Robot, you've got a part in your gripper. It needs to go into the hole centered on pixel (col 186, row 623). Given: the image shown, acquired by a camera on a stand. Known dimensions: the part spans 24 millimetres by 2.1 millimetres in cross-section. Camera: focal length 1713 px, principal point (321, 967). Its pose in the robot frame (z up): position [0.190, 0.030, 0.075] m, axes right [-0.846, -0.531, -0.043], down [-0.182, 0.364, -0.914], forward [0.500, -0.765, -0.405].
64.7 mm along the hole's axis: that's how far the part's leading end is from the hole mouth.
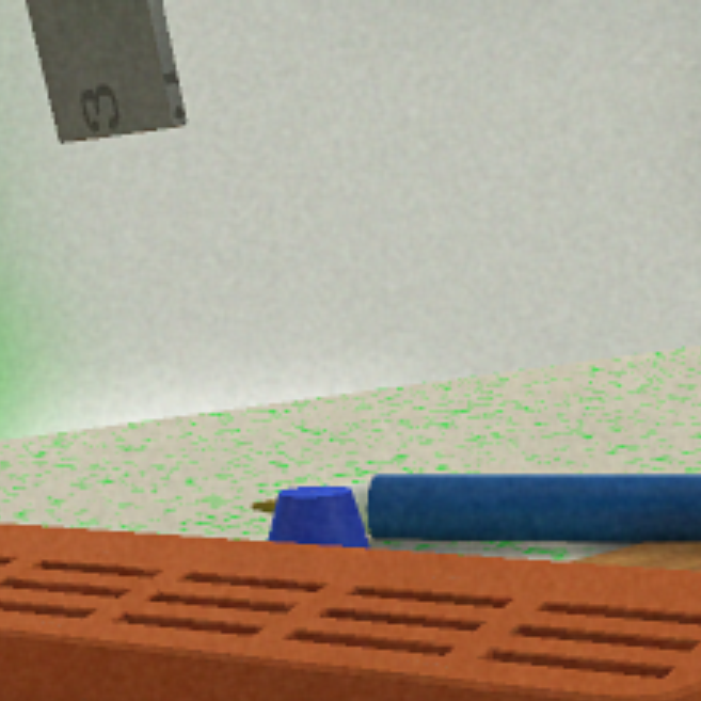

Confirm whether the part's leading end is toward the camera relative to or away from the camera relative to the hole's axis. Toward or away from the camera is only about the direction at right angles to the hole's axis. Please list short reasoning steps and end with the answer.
Leading end at (121, 134), hole at (186, 623)
Gap along the axis ≈ 64.7 mm
Pushed straight in, it lands at (208, 634)
Its miss has a component of 14.7 px toward the camera
Scale that way ≈ 2.43 px/mm
Offset = 14.7 / 2.43 = 6.0 mm
Answer: Toward

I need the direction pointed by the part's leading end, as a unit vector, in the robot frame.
[-0.06, -0.16, -0.98]

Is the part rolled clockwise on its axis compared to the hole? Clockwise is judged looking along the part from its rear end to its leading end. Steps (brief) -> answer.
Across its leading end, its midline runs from (114, 136) to (128, 132)
Matched to the hole, that would run from (116, 136) to (126, 133)
So it's rolled about 16° clockwise
Answer: Yes

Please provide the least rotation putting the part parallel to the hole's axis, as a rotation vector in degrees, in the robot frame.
[0, -4, 1]

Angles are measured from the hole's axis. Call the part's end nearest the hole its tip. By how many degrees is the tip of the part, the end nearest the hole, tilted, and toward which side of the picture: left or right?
3° to the right

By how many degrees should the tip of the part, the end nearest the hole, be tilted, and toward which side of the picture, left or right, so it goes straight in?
3° to the left

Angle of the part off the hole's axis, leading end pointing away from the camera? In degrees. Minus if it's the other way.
-2

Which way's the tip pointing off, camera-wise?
Toward the camera.

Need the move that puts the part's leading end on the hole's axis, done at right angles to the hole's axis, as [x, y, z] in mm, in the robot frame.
[6.0, -2.9, 0.5]
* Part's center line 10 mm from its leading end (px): (101, 43)
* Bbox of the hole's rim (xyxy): [111, 612, 264, 635]
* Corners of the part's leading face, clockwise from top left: (59, 143), (72, 140), (187, 124), (174, 128)
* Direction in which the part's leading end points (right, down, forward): [0.18, 0.85, 0.49]
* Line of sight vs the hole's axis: 70°
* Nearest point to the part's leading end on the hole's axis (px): (97, 133)
